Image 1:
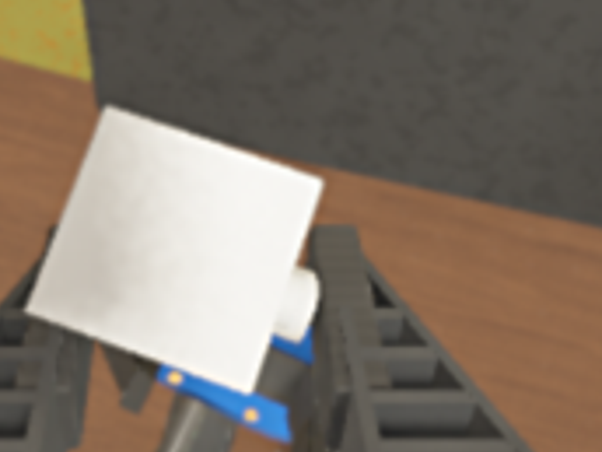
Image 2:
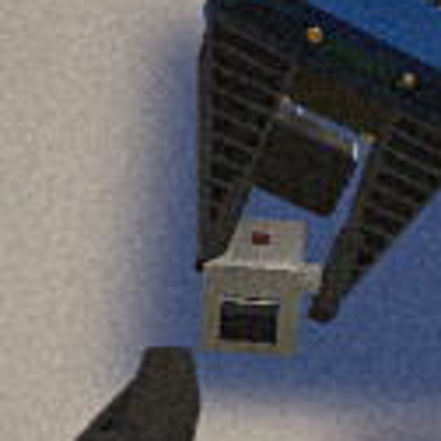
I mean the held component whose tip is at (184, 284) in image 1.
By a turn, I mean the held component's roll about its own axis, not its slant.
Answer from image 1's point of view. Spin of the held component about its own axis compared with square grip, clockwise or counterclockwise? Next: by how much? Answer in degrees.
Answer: 20° clockwise
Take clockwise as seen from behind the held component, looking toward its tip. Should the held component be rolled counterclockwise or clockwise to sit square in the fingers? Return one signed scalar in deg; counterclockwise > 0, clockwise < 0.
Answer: 20
